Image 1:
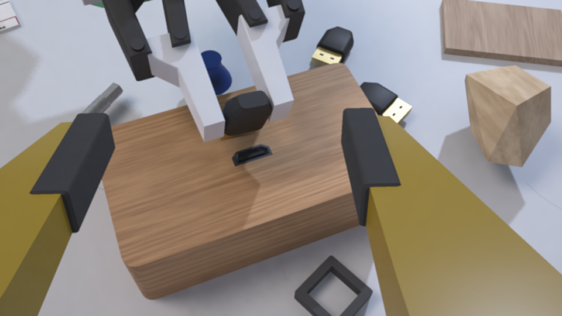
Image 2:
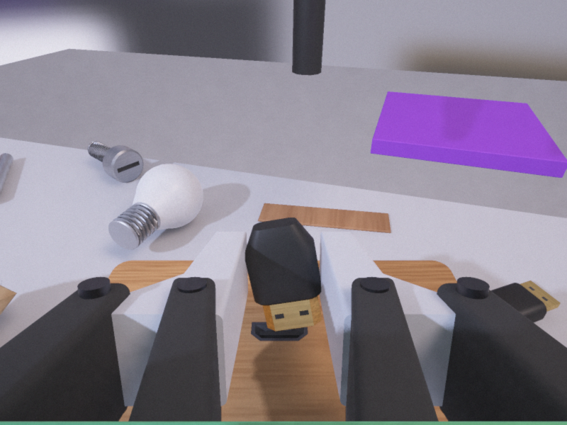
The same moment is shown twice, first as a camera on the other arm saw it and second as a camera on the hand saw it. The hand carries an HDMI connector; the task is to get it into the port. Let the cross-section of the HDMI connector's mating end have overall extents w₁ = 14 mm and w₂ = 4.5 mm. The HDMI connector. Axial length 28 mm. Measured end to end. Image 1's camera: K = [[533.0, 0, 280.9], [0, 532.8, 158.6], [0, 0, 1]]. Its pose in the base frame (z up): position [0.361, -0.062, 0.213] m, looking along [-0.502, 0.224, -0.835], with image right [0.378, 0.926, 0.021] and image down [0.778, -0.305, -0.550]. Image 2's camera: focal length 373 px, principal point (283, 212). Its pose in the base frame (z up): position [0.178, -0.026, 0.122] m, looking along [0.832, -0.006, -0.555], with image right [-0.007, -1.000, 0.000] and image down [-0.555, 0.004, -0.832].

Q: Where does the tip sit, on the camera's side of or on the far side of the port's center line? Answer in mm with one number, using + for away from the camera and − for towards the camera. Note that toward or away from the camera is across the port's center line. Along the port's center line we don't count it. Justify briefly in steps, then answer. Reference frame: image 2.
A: Image 2: tip at (294, 323), port at (279, 331)
Image 1: tip at (236, 132), port at (251, 154)
Let g be the gap along the axis, d the offset away from image 2's camera, and s the offset to the right in image 2
s ≈ 4.1 mm
In image 2 it looks 1.8 mm out along the axis: 0.62 g + 0.78 d - 0.02 s = 1.8
In image 1 it looks 8.7 mm out along the axis: 0.56 g - 0.79 d - 0.24 s = 8.7
Solving: g = 9.8 mm, d = -5.3 mm
Answer: -5.3
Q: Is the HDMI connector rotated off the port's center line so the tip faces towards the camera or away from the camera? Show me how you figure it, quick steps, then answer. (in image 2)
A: Tip at (294, 323)
20 mm back along its center line: (280, 253)
If it were straight, that would be at (296, 264)
The difference has a component of 14.9 px away from the camera
At about 2.82 px/mm, that's 14.9 / 2.82 = 5.3 mm
Its back end leans asin(5.3 / 20) = 15° that way, so its tip points towards the camera
Answer: Towards
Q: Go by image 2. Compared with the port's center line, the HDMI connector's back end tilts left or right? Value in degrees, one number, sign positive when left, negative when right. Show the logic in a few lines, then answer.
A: Tip at (294, 323)
20 mm back along its center line: (280, 253)
If it were straight, that would be at (296, 264)
The difference has a component of 15.8 px left
At about 4.29 px/mm, that's 15.8 / 4.29 = 3.7 mm
Its back end leans asin(3.7 / 20) = 11° that way, so its tip points right
Answer: 11
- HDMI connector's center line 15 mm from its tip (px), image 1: (244, 115)
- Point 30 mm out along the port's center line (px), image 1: (249, 106)
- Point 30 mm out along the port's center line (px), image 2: (278, 248)
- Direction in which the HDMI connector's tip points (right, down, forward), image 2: [0.18, 0.94, 0.30]
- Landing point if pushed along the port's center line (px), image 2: (294, 347)
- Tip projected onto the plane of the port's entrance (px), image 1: (237, 146)
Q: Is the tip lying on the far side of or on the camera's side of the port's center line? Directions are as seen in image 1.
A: Far side
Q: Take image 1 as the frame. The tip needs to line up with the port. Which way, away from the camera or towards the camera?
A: Towards
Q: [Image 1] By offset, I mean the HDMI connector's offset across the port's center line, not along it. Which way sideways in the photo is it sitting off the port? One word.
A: left
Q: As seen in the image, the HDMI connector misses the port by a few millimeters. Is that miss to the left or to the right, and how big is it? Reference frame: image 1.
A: To the left, 5.4 mm
